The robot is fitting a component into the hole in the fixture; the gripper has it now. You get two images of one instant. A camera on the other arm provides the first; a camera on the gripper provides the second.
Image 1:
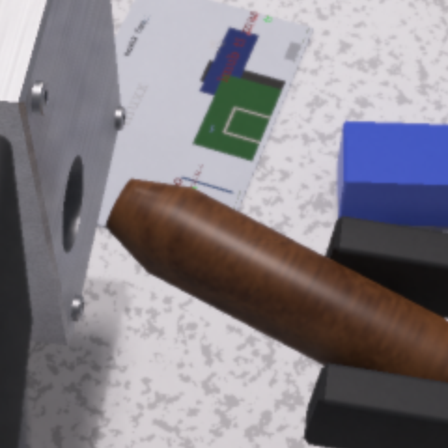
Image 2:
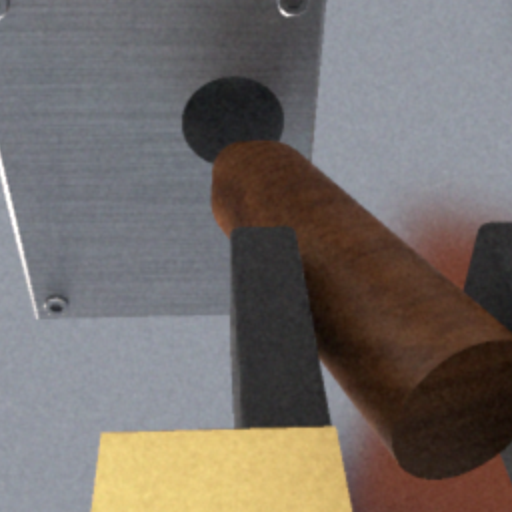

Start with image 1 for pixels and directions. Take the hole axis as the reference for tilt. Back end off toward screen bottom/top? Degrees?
Toward screen bottom, 21°

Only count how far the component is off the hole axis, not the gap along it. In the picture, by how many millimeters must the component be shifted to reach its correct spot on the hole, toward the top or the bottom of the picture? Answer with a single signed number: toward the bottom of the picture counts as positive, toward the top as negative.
+1 mm

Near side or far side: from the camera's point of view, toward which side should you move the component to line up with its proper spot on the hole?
Far side

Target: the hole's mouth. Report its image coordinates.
(73, 204)

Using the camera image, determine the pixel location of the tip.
(118, 203)

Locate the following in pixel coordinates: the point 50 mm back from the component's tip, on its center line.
(366, 333)

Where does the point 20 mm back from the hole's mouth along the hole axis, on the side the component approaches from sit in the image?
(181, 217)

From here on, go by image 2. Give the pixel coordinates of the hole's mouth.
(233, 124)

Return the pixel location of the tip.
(239, 169)

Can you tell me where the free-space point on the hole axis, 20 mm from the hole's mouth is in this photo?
(237, 190)

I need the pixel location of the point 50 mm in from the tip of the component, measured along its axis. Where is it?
(385, 324)

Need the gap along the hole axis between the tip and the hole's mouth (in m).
0.009 m

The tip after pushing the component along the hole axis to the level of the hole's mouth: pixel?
(237, 141)

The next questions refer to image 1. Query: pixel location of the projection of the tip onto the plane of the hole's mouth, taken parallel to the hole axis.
(70, 197)

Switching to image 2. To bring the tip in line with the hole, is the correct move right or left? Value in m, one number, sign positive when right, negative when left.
-0.001
